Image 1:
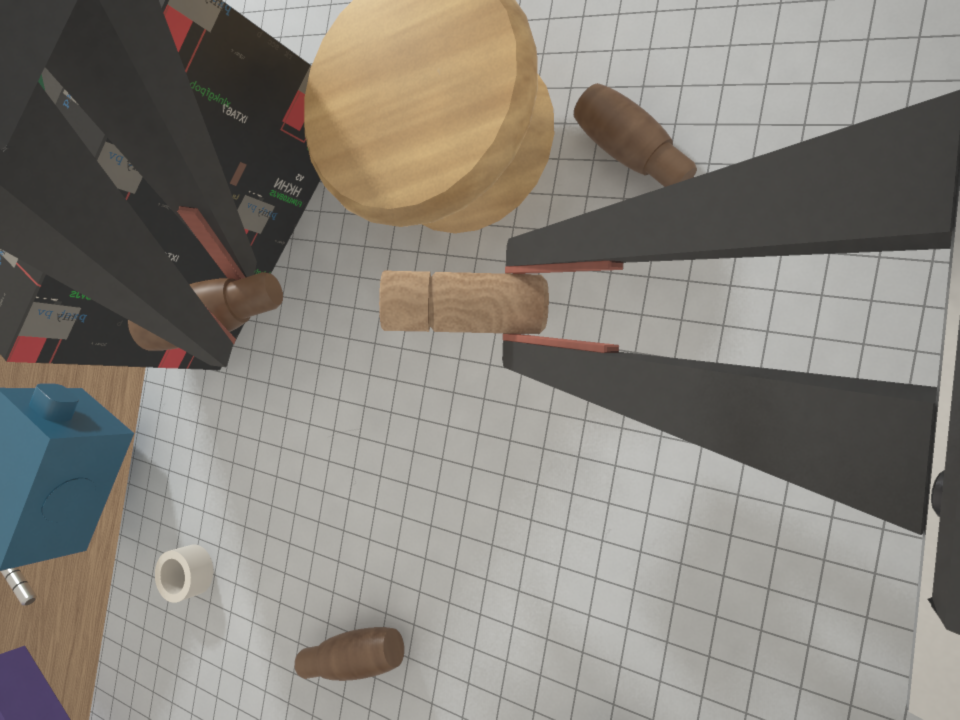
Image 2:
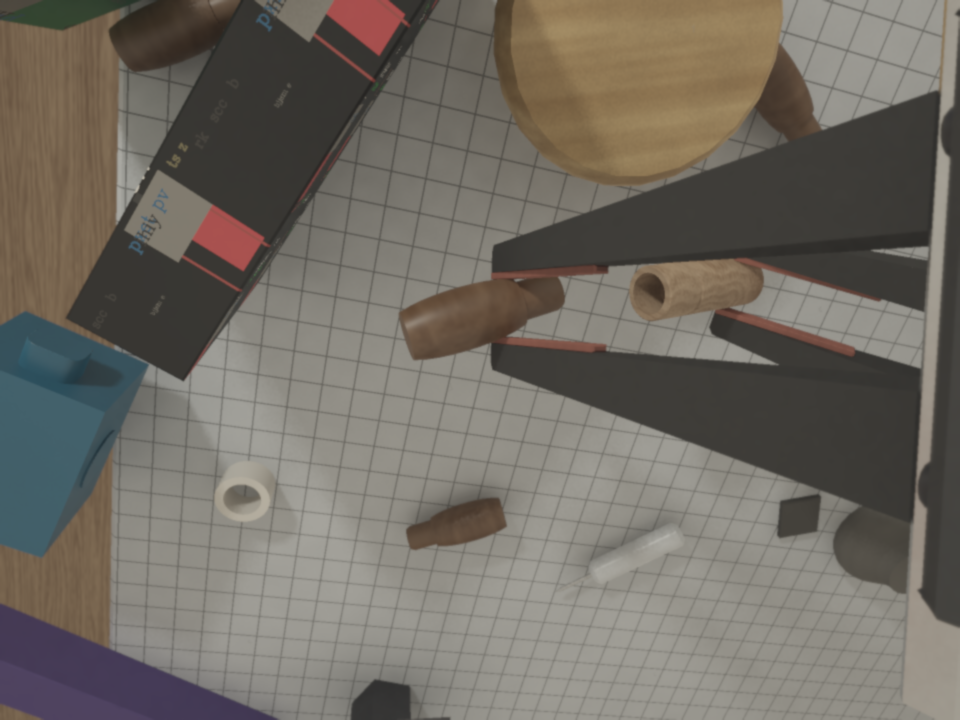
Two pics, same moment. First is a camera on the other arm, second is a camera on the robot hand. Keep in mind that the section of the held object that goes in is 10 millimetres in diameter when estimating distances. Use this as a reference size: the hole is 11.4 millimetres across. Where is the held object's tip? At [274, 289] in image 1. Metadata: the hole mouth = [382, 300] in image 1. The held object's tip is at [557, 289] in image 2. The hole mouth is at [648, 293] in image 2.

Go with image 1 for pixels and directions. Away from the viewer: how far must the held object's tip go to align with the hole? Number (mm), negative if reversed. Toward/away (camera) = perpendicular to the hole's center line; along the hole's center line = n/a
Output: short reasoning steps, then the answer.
Image 1: tip at [274, 289], hole at [382, 300]
Image 2: tip at [557, 289], hole at [648, 293]
Let g be the gap along the axis, d the offset away from image 1's camera, and s the offset downward in image 1
s ≈ -2.3 mm
In image 1 it looks 27.9 mm out along the axis: 0.99 g - 0.12 d = 27.9
In image 2 it looks 21.7 mm out along the axis: 0.68 g + 0.63 d + 0.37 s = 21.7
Solving: g = 28.8 mm, d = 4.8 mm
Answer: -4.8
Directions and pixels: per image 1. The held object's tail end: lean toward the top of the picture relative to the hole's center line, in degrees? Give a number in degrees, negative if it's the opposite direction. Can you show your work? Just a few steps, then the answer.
Tip at [274, 289]
10 mm back along its center line: [240, 299]
If it were straight, that would be at [235, 288]
The difference has a component of 11.3 px toward the bottom of the picture
At about 3.86 px/mm, that's 11.3 / 3.86 = 2.9 mm
Its tail end leans asin(2.9 / 10) = 17° that way, so its tip points toward the top of the picture
Answer: -17
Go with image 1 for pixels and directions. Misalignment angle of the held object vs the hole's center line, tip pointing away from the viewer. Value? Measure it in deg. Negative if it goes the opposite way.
-12
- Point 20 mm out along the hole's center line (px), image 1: [303, 298]
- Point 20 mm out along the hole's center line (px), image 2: [593, 301]
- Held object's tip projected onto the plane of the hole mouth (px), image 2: [638, 279]
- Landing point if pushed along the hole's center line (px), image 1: [385, 291]
